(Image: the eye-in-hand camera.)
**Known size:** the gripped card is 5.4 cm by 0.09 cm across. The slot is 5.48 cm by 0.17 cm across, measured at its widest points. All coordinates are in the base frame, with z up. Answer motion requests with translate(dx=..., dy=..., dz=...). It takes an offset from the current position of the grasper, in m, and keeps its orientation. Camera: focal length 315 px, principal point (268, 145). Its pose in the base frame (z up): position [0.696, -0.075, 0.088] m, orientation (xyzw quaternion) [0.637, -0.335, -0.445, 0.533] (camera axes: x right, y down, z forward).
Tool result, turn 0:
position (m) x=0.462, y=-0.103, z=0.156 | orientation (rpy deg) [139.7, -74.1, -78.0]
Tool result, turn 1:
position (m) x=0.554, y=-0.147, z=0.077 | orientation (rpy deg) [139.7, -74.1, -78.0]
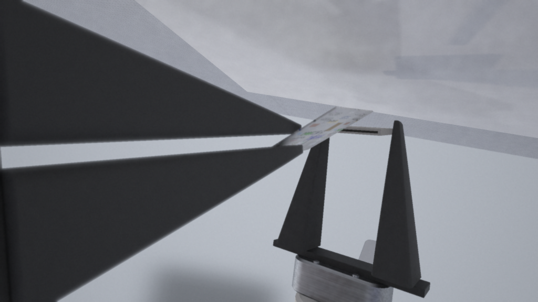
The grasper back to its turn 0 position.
translate(dx=-0.092, dy=0.044, dz=0.079)
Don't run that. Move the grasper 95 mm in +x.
translate(dx=0.095, dy=0.000, dz=0.000)
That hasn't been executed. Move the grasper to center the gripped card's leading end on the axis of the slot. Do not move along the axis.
translate(dx=-0.004, dy=0.002, dz=0.000)
